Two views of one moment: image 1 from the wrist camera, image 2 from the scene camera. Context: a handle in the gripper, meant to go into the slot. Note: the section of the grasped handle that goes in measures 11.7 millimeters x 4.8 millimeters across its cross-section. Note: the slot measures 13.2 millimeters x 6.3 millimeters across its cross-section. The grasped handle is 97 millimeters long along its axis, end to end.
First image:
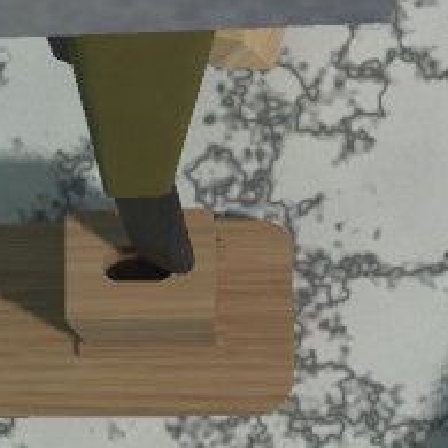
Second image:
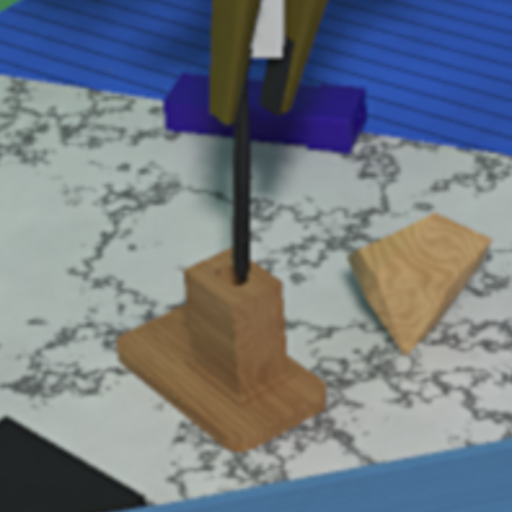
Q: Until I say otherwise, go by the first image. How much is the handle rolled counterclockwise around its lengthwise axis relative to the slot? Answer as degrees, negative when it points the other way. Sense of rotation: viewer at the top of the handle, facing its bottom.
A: -28
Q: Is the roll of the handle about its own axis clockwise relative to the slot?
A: yes
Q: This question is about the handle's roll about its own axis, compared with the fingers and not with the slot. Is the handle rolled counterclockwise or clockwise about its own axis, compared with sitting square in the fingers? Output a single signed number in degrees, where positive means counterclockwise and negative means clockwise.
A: -32
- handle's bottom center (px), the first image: (166, 260)
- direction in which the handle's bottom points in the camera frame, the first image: [0.13, 0.16, 0.98]
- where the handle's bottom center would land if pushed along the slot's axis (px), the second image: (241, 282)
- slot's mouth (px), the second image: (232, 275)
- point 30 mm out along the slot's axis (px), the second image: (225, 195)
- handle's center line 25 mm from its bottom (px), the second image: (241, 203)
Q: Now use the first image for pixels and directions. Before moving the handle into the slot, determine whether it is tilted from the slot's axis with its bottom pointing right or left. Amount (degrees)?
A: right, 3°
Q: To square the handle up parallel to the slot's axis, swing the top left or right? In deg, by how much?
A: right, 3°
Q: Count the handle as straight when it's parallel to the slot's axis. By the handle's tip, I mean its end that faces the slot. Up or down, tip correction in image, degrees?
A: Up 8°
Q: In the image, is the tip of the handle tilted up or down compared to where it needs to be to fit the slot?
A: down
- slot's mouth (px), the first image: (138, 263)
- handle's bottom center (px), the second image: (241, 275)
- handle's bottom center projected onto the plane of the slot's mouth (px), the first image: (167, 264)
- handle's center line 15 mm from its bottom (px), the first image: (156, 230)
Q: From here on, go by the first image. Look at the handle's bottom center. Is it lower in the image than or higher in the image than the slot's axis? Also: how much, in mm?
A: 0 mm
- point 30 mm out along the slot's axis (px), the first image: (123, 224)
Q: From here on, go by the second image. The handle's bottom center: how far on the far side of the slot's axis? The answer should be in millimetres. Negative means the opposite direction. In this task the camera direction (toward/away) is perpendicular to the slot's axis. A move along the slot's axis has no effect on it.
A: -4
